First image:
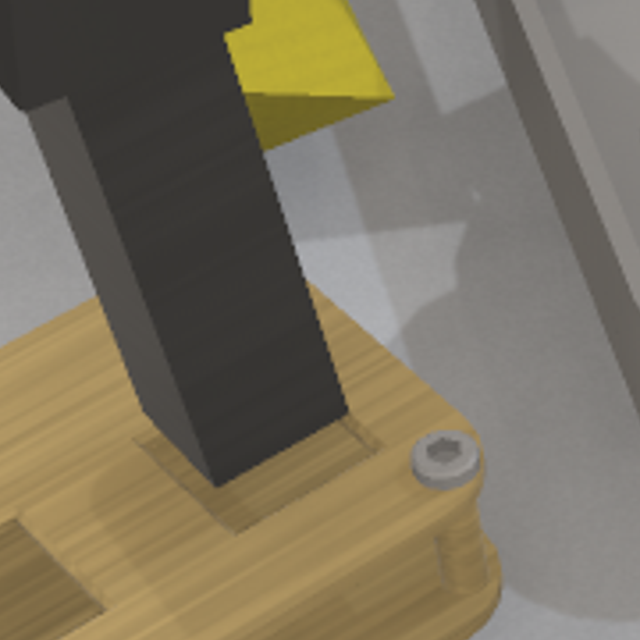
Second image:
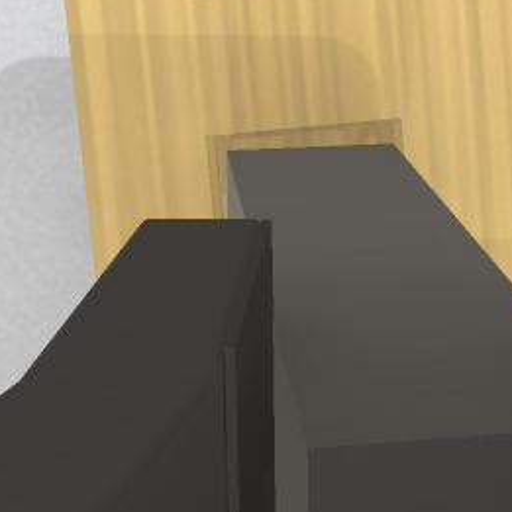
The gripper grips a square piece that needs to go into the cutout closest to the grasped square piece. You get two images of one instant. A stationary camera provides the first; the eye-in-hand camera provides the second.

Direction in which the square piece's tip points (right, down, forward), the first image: [0.13, 0.68, 0.72]
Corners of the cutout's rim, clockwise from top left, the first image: [141, 438], [280, 360], [376, 446], [235, 529]
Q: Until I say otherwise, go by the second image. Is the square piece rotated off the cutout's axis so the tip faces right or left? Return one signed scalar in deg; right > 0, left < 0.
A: -6
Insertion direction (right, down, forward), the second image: [-0.08, -0.14, 0.99]
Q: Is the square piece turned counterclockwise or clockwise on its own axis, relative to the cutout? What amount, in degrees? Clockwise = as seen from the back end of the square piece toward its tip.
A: Clockwise, 4°
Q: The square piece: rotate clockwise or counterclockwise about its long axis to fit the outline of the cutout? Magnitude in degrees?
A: Counterclockwise, 4°
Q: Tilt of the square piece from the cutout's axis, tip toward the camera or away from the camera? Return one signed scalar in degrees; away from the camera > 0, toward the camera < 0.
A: 4
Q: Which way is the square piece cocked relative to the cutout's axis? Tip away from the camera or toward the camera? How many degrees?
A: Away, 4°
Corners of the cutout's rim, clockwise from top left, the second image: [214, 143], [393, 126], [408, 297], [231, 315]
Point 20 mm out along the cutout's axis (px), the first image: [225, 295]
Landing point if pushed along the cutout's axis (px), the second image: [311, 214]
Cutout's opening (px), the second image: [312, 221]
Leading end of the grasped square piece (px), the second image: [312, 228]
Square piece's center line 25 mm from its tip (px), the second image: [344, 303]
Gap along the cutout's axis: 5 mm
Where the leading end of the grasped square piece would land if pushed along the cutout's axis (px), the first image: [253, 445]
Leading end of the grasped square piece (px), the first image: [246, 413]
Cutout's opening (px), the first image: [258, 442]
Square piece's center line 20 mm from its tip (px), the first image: [190, 259]
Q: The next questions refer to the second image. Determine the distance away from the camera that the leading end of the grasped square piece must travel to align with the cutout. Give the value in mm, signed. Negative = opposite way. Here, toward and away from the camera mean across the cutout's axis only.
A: 1
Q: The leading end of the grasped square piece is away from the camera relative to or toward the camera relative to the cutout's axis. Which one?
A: Toward
